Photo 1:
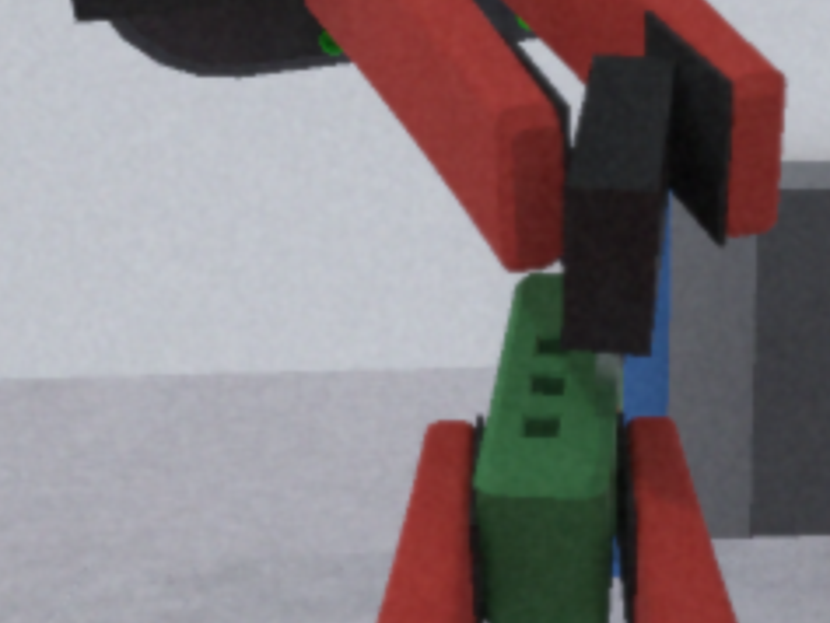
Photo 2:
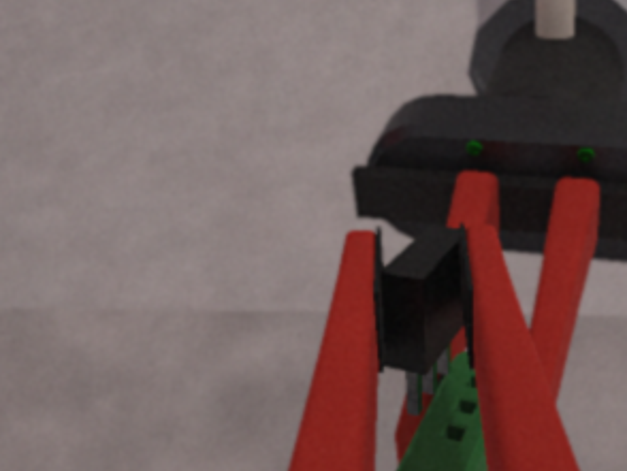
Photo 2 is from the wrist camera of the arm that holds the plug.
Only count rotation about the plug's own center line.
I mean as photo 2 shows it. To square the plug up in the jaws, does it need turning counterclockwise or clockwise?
Counterclockwise
